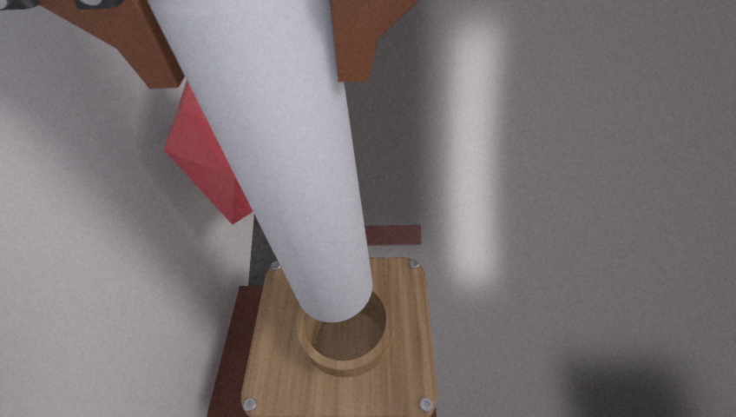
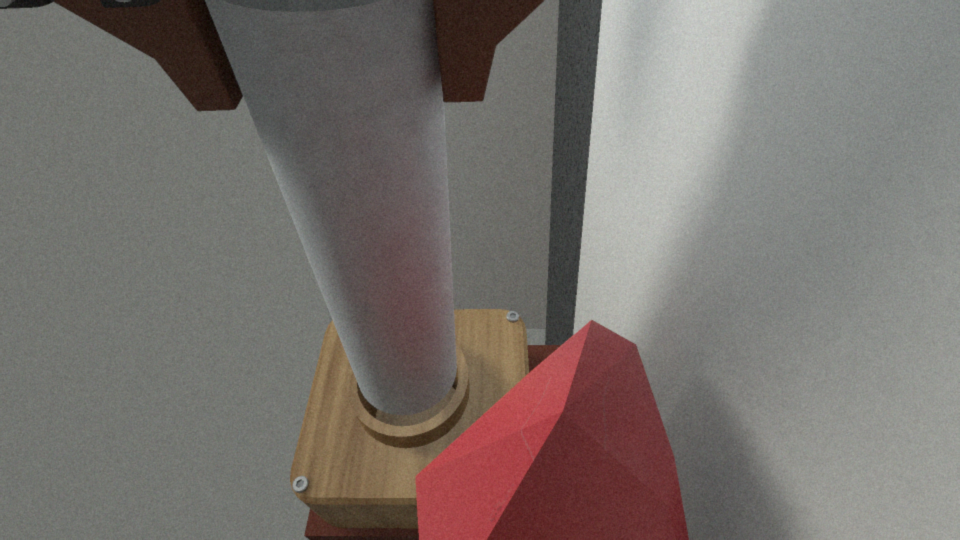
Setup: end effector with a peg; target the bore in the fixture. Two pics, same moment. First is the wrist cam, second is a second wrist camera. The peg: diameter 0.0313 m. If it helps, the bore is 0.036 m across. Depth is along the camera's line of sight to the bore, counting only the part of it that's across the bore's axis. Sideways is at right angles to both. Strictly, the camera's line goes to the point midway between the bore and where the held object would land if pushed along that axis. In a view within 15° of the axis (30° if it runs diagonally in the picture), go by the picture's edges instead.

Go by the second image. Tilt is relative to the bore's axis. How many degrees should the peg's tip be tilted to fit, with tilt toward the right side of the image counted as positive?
2.1°
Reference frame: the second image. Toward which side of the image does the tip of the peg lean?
Left
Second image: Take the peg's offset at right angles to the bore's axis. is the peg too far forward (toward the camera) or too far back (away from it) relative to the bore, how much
too far forward, 7 mm
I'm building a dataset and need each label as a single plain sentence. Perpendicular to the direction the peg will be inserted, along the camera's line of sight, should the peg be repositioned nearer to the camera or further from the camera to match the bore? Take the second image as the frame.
It should be repositioned further from the camera.
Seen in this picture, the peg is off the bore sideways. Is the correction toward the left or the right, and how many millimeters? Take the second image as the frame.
Toward the left, 1 mm
